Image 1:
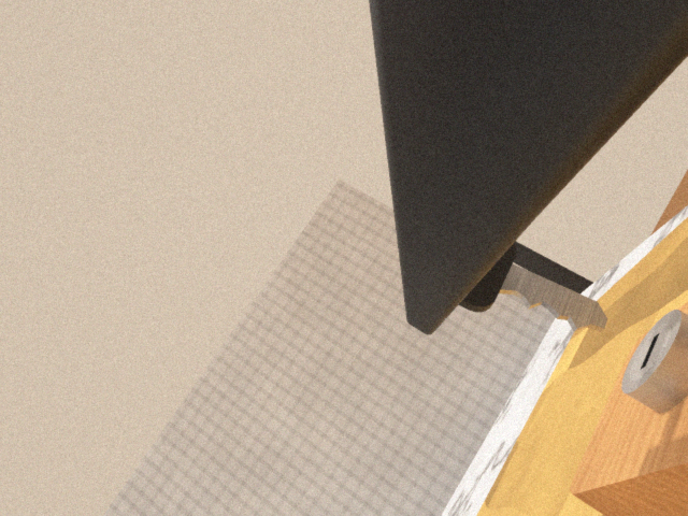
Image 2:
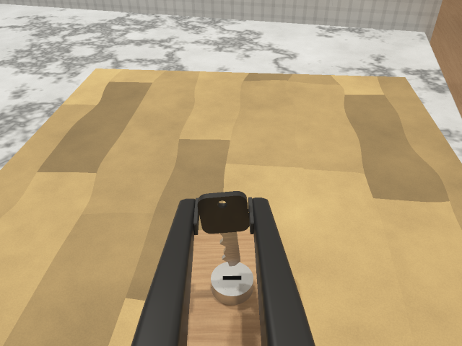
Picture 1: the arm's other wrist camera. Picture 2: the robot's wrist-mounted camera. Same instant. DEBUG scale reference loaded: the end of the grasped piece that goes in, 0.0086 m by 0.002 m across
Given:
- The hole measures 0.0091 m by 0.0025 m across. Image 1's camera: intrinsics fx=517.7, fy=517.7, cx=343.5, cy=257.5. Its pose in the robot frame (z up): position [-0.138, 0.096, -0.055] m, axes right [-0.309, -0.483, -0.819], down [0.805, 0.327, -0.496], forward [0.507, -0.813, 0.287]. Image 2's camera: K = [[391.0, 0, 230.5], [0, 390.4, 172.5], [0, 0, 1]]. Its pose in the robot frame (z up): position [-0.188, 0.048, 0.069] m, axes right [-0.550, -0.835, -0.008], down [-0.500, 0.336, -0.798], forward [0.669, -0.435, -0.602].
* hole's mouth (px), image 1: [650, 351]
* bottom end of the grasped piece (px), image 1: [604, 325]
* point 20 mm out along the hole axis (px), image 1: [561, 302]
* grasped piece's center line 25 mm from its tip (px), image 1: [495, 275]
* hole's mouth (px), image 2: [232, 278]
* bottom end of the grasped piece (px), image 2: [232, 264]
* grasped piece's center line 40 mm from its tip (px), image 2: [222, 200]
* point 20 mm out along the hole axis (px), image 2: [231, 250]
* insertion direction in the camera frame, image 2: [0.01, 0.80, 0.60]
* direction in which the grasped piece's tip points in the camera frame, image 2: [0.10, 0.80, 0.60]
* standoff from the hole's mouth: 10 mm
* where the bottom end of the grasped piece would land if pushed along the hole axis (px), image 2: [232, 278]
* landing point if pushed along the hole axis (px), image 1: [650, 351]
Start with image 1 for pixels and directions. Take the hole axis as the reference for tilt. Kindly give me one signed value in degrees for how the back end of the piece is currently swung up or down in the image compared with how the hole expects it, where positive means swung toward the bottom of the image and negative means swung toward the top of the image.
+4.7°
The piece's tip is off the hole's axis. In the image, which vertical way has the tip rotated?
Up
